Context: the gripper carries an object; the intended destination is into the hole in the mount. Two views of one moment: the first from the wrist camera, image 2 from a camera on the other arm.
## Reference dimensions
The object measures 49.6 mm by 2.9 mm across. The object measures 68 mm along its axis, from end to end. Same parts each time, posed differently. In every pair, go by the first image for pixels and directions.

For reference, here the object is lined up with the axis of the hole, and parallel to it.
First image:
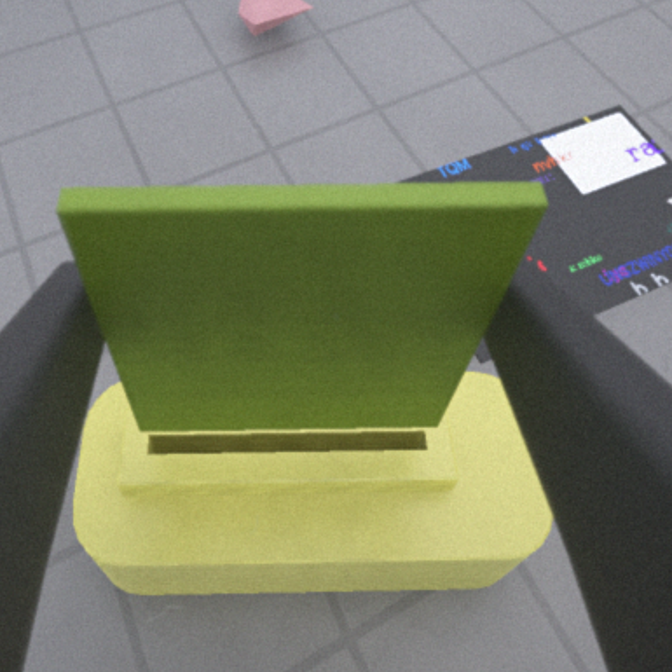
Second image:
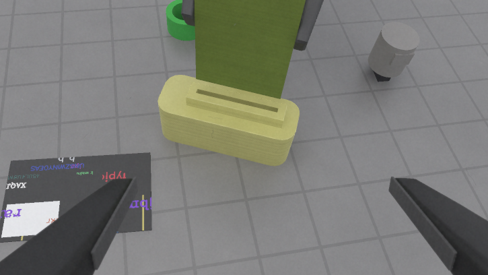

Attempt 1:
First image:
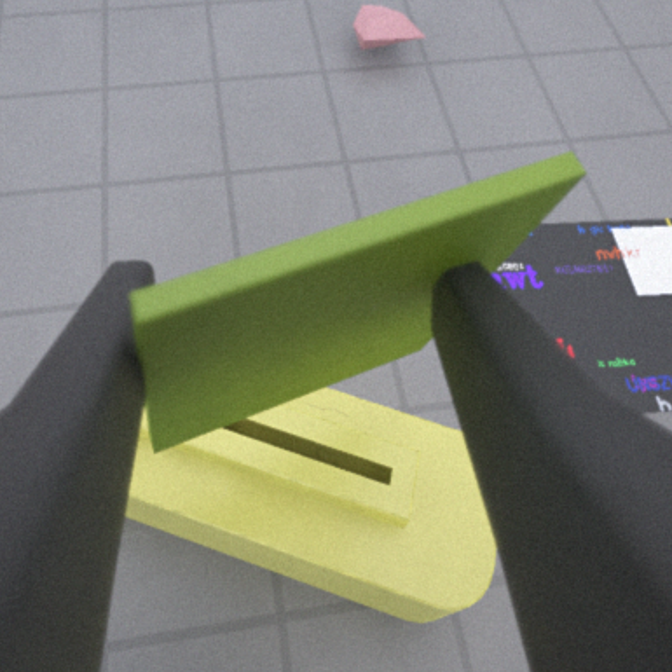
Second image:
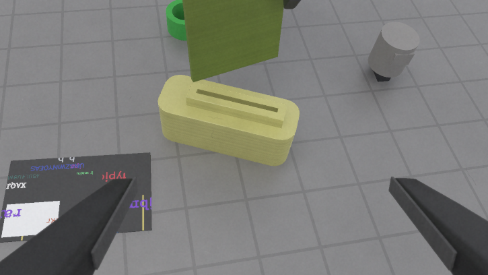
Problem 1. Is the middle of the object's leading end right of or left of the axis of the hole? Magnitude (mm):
2.9 mm right
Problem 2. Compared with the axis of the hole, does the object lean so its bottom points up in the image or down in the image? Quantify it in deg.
4 deg up
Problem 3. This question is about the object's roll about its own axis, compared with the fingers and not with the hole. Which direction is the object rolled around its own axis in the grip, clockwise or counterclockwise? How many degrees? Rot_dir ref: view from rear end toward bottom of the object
20 deg counterclockwise
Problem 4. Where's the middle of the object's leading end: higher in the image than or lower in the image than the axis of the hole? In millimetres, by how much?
0.3 mm higher

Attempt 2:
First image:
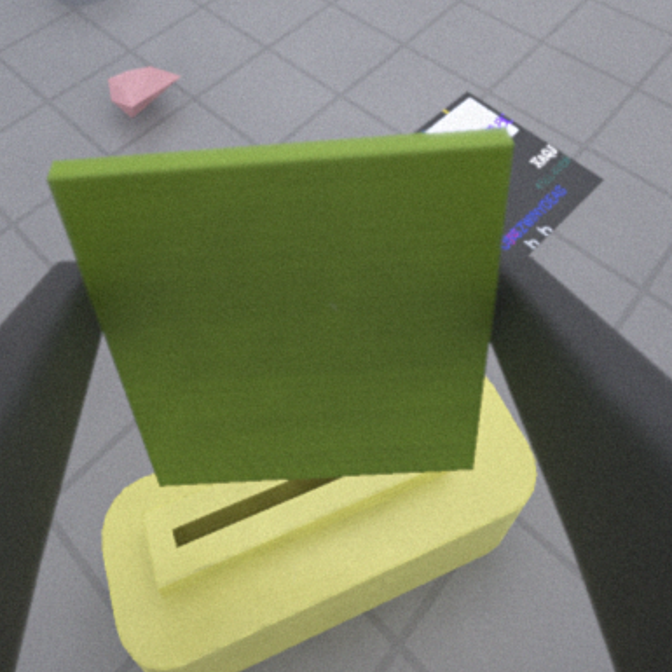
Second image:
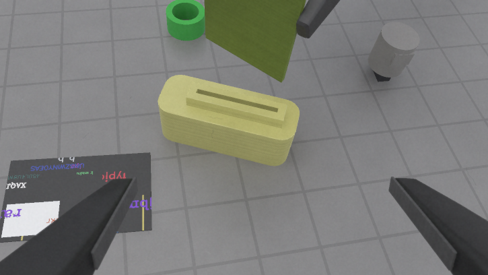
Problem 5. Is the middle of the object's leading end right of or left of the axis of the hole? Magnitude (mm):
2.4 mm right
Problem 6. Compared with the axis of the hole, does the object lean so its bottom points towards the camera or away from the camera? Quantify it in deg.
8 deg towards
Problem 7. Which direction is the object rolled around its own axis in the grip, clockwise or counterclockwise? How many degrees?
1 deg clockwise
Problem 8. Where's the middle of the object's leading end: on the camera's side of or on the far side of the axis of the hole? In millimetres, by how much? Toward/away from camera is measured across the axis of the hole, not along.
6.1 mm to the camera's side

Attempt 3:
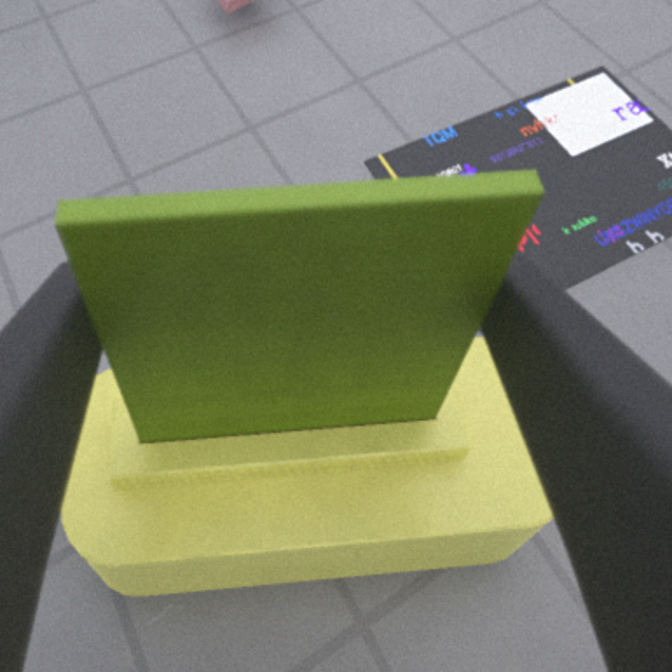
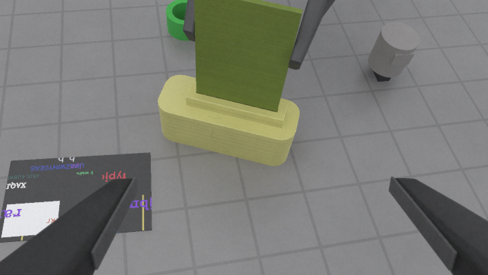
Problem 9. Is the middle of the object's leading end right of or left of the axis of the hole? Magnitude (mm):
0.0 mm
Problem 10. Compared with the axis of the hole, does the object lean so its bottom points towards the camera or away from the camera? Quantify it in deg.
0 deg
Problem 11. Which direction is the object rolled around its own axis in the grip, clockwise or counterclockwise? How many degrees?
4 deg counterclockwise
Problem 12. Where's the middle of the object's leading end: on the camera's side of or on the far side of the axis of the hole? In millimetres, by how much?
0.0 mm
